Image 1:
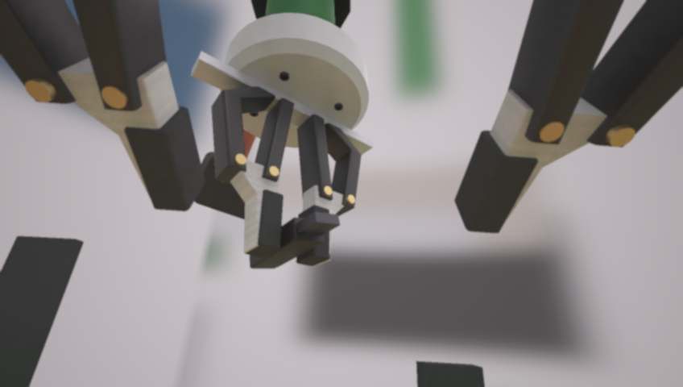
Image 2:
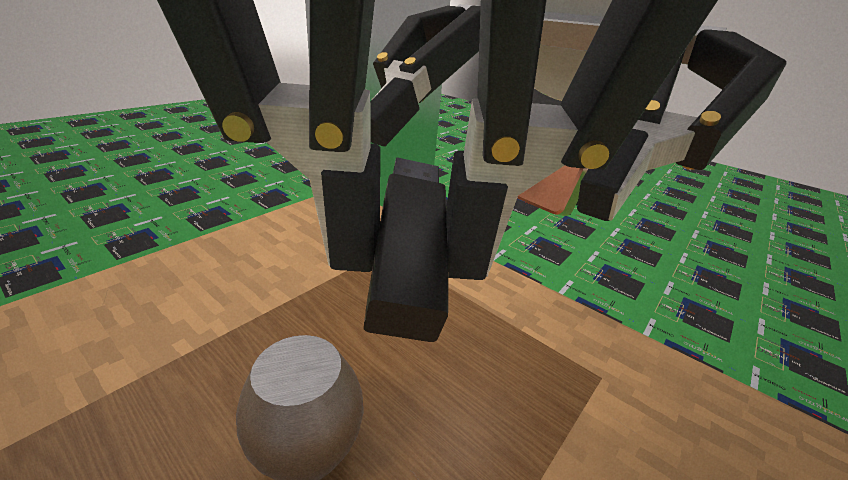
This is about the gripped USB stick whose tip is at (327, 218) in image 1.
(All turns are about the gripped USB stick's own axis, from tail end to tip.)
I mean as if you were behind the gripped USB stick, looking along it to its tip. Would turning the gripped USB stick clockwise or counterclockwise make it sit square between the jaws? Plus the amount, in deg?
Counterclockwise, 9°
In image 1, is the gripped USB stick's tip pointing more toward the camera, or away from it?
Toward
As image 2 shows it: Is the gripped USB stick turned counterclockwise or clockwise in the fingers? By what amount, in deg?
Clockwise, 9°
